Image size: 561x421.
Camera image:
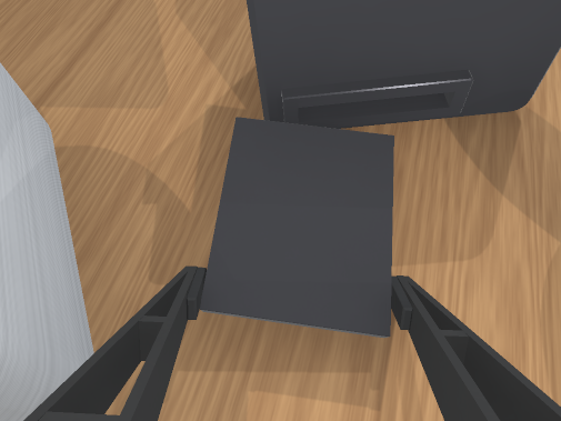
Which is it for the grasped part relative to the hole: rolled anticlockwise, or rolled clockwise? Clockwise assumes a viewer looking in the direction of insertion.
Clockwise
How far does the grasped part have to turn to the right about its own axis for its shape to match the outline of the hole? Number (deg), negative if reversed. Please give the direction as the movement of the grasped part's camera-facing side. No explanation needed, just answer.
-6
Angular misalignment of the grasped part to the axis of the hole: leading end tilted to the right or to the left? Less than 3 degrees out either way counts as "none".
Right
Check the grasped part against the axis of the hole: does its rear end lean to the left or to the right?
Left
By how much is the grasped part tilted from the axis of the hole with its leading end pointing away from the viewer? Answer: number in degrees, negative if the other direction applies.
-8
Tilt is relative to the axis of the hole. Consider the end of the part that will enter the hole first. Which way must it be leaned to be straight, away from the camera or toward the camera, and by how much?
Away from the camera, 8°
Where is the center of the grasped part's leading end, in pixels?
(313, 130)
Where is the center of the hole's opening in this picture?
(374, 107)
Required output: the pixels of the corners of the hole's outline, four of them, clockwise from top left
(298, 107), (455, 91), (449, 107), (298, 122)
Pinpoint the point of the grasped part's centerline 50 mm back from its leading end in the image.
(295, 296)
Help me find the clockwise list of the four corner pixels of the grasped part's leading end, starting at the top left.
(236, 116), (394, 135), (388, 144), (237, 126)
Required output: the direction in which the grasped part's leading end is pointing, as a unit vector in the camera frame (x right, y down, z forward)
[0.14, -0.91, 0.40]
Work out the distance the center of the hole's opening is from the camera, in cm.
14.2 cm
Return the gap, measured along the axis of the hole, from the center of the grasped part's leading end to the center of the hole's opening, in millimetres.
8 mm
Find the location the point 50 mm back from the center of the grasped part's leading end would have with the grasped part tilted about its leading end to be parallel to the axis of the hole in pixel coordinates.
(336, 288)
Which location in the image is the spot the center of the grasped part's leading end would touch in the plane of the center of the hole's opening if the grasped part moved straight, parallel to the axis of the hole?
(310, 111)
